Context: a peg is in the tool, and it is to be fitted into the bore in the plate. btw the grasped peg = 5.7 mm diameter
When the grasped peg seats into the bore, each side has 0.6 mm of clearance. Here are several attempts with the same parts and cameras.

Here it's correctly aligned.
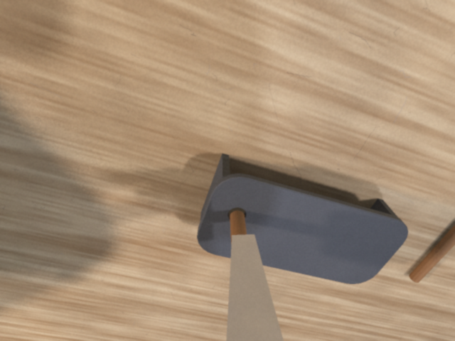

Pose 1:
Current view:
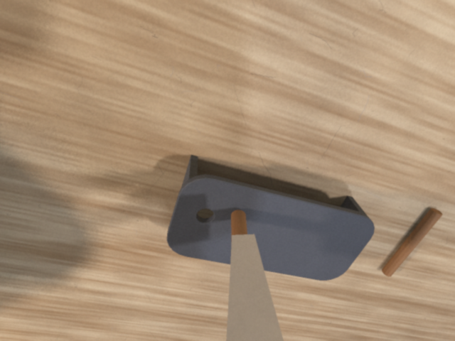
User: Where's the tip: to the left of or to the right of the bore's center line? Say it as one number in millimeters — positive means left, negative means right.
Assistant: -13

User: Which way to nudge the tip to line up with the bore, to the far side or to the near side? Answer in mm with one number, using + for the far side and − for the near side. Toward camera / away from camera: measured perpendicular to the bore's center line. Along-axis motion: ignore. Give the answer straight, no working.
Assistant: 0

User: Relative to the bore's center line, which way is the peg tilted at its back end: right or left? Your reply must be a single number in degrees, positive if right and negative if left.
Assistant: -4
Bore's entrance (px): x=205, y=216

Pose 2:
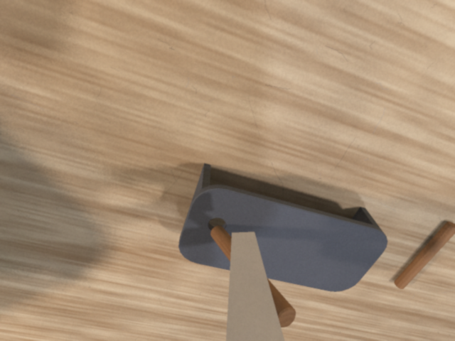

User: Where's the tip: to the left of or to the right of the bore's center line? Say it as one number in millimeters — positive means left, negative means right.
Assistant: 0

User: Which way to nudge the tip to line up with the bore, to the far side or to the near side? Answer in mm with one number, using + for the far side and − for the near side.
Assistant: -2

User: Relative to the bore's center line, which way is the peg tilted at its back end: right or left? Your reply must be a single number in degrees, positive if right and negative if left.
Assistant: +21
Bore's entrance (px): x=217, y=225

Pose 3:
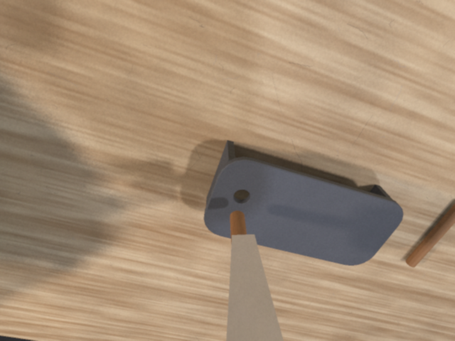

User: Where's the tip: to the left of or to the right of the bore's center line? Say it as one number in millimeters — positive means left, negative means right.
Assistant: +3

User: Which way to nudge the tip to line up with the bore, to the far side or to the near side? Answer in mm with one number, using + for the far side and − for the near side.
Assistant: -2

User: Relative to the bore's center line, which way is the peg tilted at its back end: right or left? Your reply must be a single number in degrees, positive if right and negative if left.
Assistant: 0
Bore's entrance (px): x=241, y=196

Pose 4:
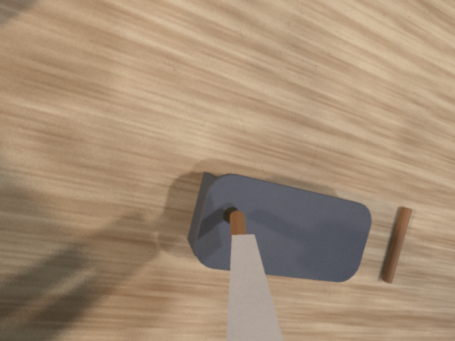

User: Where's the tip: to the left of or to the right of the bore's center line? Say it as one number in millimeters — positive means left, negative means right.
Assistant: 0

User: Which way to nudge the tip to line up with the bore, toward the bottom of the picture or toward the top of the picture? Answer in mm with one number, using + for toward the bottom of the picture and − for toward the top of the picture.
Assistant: +2

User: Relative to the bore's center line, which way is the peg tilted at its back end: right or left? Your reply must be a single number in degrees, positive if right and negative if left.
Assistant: -15
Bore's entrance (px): x=231, y=215

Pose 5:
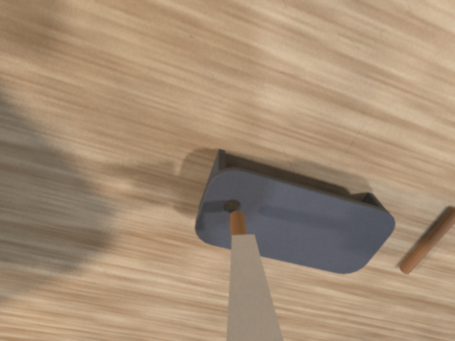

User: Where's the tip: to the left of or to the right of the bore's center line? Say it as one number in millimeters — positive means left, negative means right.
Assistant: -2

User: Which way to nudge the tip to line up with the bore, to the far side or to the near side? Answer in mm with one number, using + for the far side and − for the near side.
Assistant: +1

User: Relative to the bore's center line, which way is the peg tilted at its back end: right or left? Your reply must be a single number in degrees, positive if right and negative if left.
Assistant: 0
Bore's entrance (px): x=232, y=206

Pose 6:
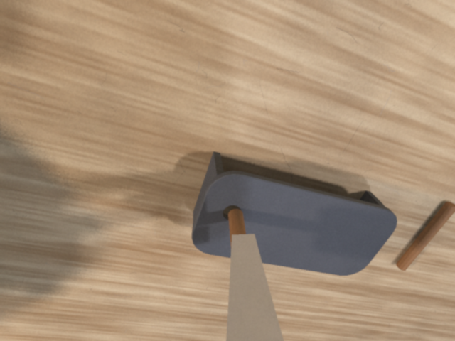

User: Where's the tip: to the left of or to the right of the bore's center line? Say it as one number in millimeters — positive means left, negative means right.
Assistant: -1

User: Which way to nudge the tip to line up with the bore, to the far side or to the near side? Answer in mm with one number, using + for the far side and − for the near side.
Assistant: -1

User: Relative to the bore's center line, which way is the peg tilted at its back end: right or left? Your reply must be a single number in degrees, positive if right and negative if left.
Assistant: -3
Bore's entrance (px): x=232, y=212

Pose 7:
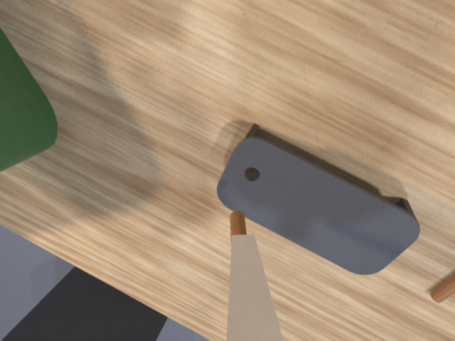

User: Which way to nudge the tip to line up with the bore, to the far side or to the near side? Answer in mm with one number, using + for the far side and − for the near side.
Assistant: -6

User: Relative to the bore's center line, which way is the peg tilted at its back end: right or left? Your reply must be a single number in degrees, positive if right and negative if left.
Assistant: +17
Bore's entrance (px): x=252, y=174
